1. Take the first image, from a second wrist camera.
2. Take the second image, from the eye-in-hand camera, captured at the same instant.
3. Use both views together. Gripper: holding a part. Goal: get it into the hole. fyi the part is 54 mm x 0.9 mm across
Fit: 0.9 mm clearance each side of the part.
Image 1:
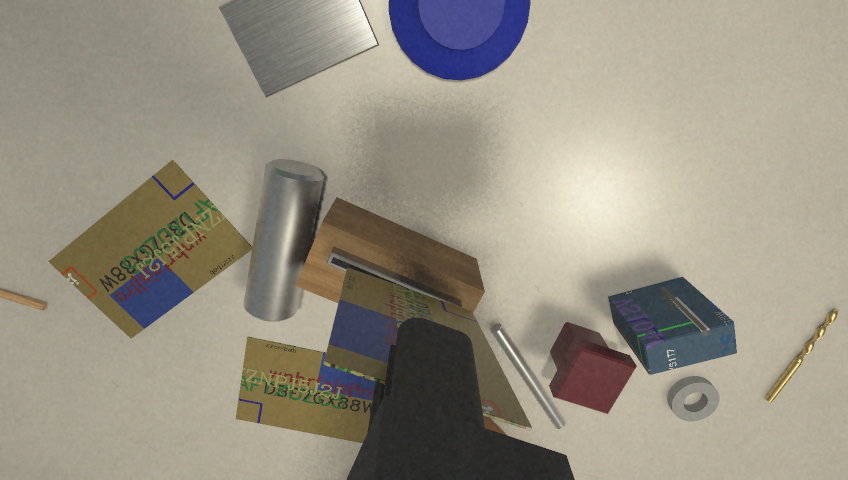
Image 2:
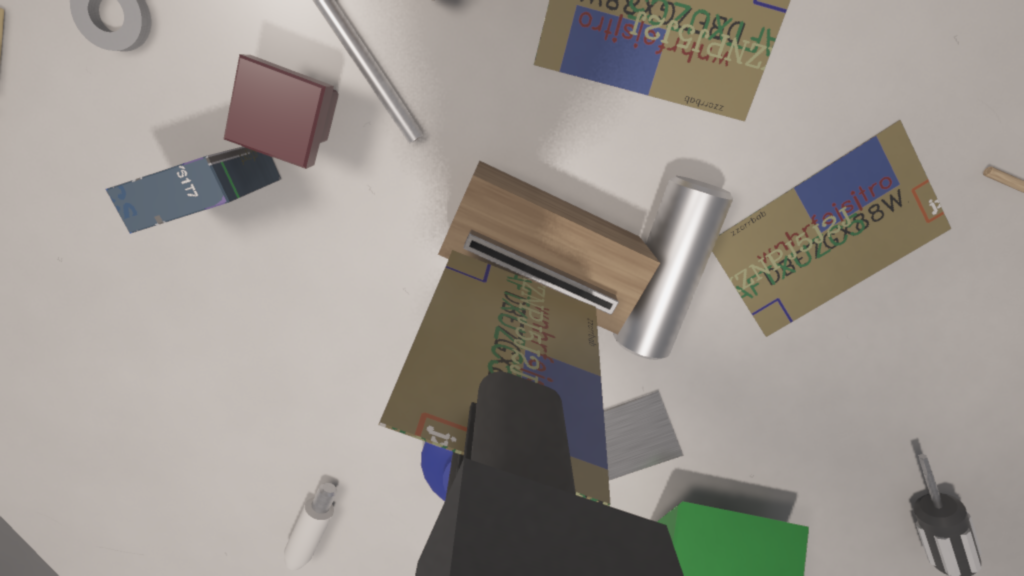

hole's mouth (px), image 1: [395, 286]
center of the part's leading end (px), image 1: [410, 290]
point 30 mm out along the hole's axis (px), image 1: [391, 323]
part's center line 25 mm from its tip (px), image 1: [414, 311]
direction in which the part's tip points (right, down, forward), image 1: [-0.09, -0.21, 0.97]
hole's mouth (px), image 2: [542, 275]
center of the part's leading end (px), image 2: [524, 279]
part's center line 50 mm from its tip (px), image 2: [511, 366]
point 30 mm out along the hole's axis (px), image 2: [546, 308]
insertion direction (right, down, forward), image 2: [0.01, -0.35, 0.94]
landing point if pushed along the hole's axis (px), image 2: [524, 275]
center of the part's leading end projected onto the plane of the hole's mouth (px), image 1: [410, 286]
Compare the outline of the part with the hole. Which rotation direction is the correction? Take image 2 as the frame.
Clockwise
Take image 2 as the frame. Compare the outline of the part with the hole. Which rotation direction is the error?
Counterclockwise
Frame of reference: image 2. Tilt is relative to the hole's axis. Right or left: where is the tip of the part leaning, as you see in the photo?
right
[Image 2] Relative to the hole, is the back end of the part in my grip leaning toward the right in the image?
No
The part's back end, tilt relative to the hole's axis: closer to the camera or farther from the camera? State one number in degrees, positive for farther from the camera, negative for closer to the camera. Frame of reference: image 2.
8
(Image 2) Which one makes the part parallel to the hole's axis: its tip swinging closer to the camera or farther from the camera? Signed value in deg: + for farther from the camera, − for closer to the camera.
8
